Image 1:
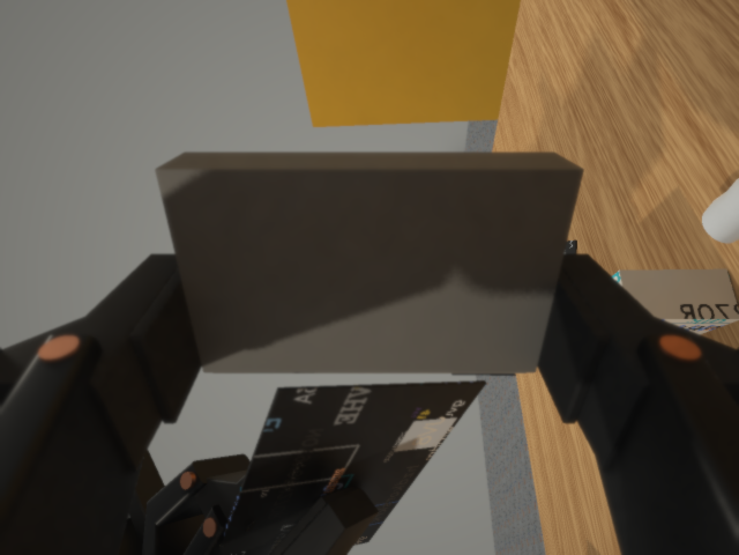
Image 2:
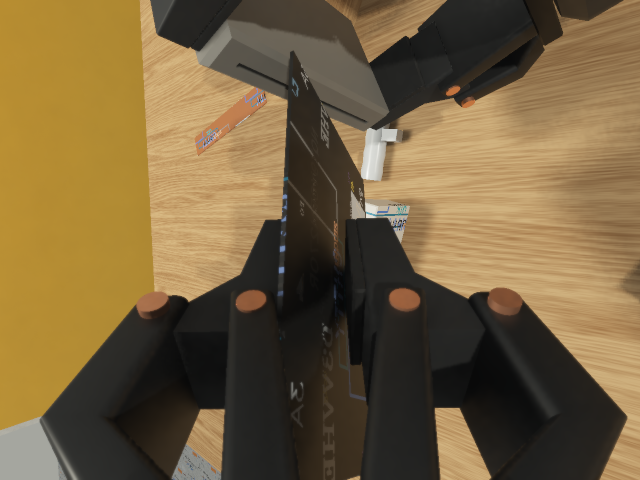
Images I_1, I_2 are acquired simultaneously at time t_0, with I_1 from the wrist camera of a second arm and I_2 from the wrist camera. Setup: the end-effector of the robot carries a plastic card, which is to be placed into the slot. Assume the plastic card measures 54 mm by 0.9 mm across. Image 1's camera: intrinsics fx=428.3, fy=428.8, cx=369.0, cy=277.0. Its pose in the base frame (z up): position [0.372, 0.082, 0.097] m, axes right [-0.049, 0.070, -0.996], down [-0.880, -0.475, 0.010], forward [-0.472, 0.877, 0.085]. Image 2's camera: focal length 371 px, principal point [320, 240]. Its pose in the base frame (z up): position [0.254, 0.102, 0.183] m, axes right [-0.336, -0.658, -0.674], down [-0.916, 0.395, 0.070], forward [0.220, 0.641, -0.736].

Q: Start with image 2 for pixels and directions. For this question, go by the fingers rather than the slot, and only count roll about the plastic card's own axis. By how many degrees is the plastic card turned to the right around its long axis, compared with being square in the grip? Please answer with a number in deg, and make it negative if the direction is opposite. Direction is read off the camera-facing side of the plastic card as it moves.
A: -22

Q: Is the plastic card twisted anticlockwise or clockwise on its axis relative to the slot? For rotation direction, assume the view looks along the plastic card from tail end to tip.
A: Clockwise

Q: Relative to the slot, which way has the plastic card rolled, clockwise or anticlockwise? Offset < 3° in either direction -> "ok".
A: Clockwise

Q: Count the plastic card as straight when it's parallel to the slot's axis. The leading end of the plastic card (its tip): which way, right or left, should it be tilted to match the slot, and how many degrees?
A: Left, 14°

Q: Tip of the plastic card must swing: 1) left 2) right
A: 1

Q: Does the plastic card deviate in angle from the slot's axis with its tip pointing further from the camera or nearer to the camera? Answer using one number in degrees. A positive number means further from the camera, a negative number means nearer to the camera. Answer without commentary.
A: 16

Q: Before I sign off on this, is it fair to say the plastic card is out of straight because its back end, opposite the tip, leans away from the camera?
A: No

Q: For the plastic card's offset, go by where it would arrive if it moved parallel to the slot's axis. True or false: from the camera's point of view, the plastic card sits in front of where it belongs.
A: False

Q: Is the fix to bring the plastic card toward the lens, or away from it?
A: Toward the lens, 4.5 mm.
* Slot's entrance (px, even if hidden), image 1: [373, 355]
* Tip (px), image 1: [395, 384]
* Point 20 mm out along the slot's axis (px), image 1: [373, 422]
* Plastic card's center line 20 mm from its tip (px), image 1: [365, 437]
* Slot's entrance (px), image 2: [315, 99]
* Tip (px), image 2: [334, 128]
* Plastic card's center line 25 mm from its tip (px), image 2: [336, 200]
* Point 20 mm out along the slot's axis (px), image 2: [337, 160]
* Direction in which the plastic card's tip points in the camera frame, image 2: [0.00, -0.89, 0.46]
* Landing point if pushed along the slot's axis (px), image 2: [325, 105]
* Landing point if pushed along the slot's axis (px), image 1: [397, 355]
